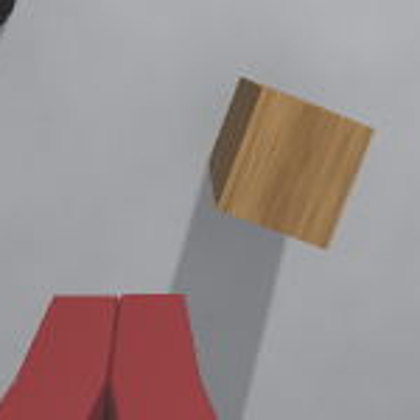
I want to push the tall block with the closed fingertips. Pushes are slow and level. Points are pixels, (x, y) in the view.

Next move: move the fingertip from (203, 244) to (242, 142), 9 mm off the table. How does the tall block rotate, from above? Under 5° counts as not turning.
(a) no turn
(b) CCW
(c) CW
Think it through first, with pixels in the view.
In the view, it goes mostly up.
The center of mass is at (276, 148). Projected to the push's height, it's at (266, 136).
The push's line passes left of the center of mass.
Pushing up, left of the center of mass, turns it clockwise.
Answer: c
